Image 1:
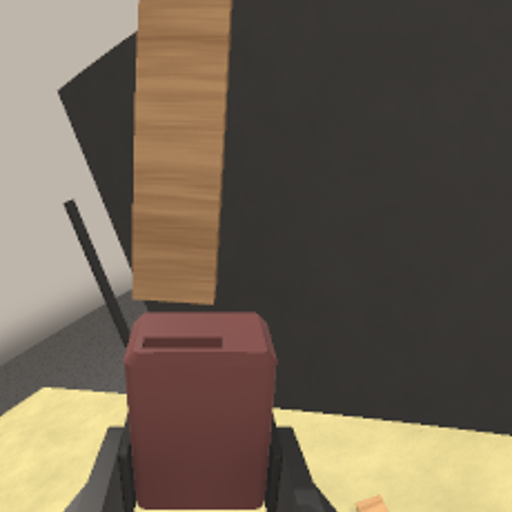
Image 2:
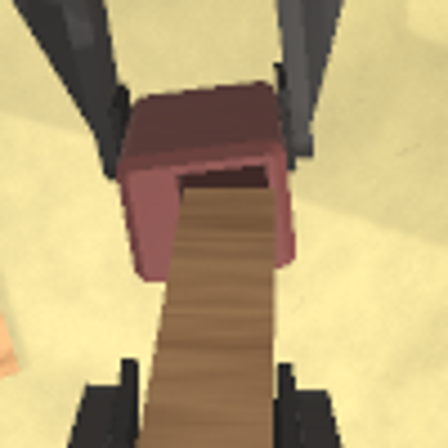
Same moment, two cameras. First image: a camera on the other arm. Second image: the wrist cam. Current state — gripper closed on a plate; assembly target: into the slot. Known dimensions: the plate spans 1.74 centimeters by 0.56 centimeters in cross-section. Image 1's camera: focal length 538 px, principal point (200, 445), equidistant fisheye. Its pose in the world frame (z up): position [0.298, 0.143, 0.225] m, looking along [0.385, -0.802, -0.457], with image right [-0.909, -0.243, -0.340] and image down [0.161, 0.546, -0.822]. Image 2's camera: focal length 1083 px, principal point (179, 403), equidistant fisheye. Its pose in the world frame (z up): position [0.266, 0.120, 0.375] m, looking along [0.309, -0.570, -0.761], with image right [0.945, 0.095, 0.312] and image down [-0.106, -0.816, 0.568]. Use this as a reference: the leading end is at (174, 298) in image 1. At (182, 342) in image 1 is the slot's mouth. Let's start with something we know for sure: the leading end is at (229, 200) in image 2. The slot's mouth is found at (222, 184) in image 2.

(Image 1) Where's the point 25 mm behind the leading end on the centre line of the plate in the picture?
(178, 184)
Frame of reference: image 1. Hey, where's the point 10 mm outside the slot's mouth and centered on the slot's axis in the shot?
(181, 301)
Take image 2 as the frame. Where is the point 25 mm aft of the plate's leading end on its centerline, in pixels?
(224, 262)
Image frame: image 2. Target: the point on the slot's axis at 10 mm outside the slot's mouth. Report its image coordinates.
(222, 203)
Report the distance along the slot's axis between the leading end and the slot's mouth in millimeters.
11.1 mm
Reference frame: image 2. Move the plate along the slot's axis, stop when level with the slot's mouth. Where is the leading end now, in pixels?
(229, 179)
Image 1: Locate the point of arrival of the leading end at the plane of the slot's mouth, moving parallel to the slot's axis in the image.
(175, 344)
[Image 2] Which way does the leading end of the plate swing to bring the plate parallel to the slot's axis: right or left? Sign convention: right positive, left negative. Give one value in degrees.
-2
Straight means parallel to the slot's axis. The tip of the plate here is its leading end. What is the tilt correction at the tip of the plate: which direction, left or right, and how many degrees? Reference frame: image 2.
Left, 2°
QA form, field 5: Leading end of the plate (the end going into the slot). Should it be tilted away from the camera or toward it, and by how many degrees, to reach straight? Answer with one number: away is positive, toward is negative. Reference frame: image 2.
3°
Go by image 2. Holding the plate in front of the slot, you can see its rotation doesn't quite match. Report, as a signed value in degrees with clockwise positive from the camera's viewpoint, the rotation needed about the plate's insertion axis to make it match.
-7 degrees
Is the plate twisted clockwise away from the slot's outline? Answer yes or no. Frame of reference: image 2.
Yes
